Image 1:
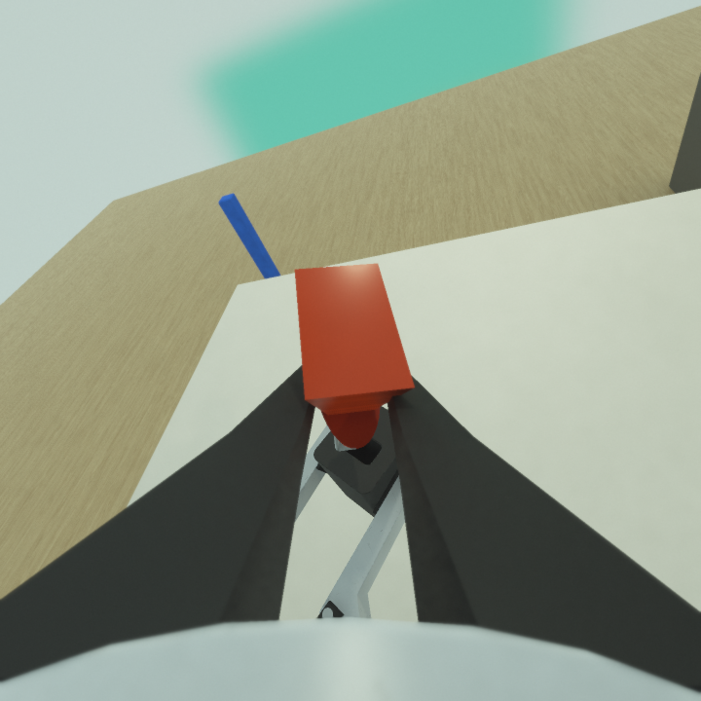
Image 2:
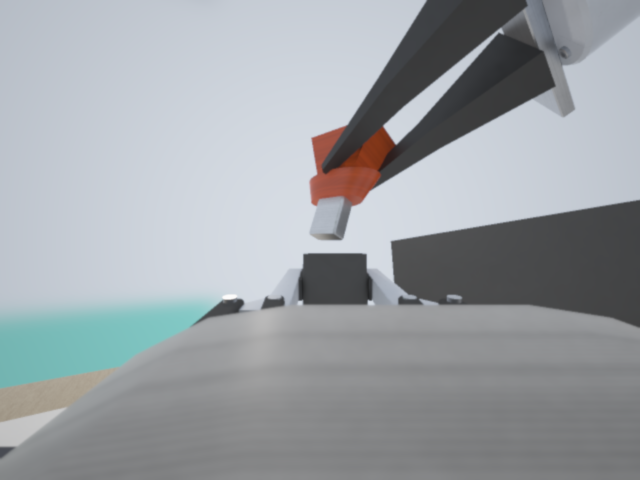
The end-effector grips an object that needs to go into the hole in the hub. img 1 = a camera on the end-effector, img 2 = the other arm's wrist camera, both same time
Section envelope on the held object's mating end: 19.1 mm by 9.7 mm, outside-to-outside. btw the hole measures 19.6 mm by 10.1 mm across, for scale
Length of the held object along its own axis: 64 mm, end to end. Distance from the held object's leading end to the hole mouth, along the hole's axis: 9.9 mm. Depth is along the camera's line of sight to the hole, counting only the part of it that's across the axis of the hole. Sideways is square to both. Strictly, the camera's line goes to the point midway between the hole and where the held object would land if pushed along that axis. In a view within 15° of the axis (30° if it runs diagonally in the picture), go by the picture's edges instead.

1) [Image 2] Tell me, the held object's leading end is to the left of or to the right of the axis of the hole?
left
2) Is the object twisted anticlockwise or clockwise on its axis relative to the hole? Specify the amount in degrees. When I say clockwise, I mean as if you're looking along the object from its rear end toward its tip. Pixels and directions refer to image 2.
42 deg clockwise
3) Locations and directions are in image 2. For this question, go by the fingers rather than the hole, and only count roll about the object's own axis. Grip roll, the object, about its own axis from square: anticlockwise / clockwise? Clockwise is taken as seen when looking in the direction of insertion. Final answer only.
anticlockwise
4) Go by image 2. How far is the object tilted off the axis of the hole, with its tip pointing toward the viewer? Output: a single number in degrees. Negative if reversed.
11
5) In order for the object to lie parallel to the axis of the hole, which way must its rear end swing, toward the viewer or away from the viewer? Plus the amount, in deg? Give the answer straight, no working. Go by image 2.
11 deg toward
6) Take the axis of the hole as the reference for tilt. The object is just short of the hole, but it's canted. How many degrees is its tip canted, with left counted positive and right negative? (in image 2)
+15°
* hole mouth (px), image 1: (357, 444)
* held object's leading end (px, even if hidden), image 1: (344, 429)
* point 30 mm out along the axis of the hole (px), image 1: (334, 406)
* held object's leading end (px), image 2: (325, 237)
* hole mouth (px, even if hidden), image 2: (331, 255)
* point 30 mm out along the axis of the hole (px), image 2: (331, 201)
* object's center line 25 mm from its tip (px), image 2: (336, 196)
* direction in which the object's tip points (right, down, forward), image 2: [-0.26, 0.92, -0.29]
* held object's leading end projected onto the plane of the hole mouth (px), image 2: (325, 255)
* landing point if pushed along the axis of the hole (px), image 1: (351, 440)
